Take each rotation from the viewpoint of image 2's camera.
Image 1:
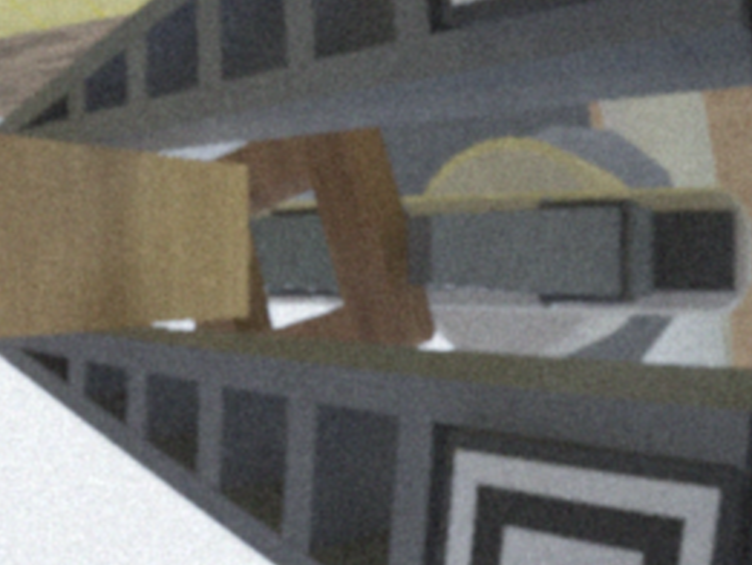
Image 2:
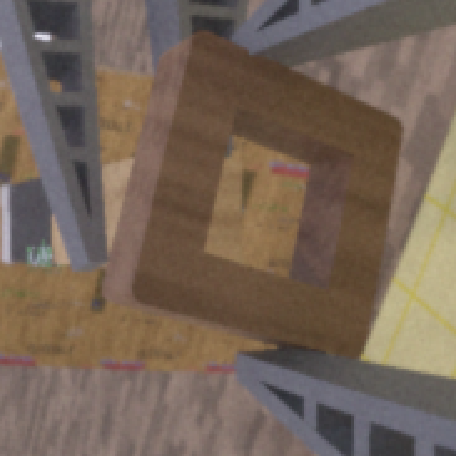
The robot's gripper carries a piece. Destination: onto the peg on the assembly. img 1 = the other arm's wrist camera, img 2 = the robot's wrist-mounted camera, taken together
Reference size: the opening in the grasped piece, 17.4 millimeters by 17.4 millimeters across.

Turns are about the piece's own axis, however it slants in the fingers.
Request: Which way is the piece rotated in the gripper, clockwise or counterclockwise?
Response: Clockwise
